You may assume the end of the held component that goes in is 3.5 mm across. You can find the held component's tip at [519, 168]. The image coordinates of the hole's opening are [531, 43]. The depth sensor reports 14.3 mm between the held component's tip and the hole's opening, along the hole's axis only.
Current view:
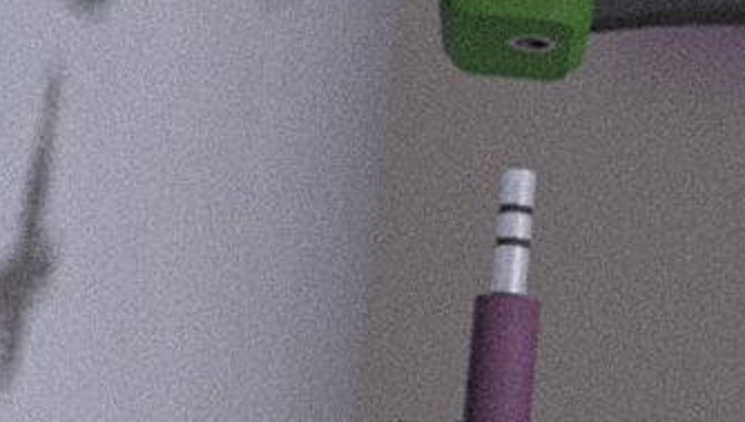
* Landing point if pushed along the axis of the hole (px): [531, 39]
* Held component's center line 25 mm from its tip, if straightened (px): [497, 406]
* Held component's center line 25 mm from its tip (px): [497, 406]

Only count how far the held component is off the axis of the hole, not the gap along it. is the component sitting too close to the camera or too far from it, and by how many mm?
too close to the camera, 1.3 mm

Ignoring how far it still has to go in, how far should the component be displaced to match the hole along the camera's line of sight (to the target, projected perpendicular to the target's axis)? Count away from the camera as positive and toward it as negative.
+1.3 mm

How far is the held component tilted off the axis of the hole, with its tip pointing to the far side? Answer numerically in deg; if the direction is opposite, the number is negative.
0
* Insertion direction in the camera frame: [0.09, -0.97, 0.23]
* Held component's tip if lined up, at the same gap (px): [519, 170]
